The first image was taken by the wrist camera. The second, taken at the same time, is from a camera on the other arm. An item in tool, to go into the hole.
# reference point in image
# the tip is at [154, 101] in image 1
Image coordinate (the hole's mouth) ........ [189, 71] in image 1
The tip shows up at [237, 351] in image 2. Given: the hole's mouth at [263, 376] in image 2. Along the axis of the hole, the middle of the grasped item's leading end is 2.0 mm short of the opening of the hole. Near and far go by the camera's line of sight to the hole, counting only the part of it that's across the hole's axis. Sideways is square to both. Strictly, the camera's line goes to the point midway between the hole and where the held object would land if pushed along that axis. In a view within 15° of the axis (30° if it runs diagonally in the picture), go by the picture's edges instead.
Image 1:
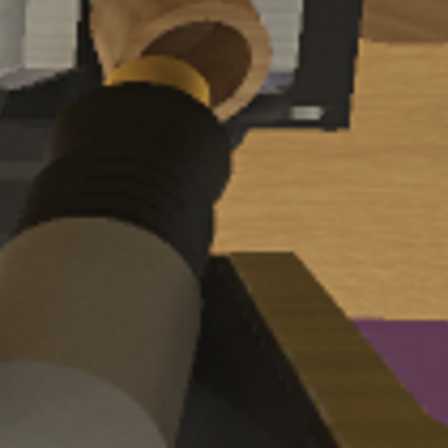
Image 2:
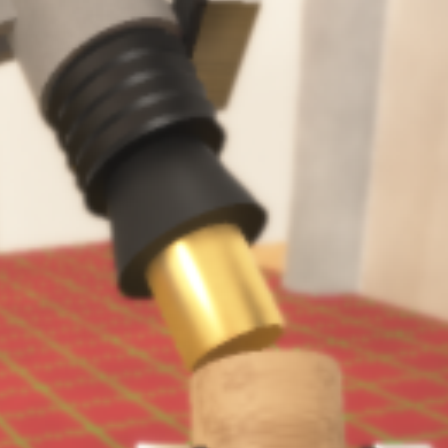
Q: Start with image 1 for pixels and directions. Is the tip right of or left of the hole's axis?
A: Left

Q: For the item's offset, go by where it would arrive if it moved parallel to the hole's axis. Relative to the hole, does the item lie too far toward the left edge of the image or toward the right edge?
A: It lies too far toward the left edge.

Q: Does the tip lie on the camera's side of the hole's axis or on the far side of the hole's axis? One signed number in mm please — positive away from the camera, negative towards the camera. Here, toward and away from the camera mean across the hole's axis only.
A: 0

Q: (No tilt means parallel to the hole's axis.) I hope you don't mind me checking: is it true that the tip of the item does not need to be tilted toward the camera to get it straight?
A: No

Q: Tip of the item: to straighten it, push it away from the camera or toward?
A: Toward
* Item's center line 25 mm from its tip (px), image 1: [111, 235]
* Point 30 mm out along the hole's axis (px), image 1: [265, 257]
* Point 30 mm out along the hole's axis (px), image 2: [248, 128]
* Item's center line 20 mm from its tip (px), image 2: [164, 194]
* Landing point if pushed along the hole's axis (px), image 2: [237, 368]
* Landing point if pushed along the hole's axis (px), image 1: [150, 91]
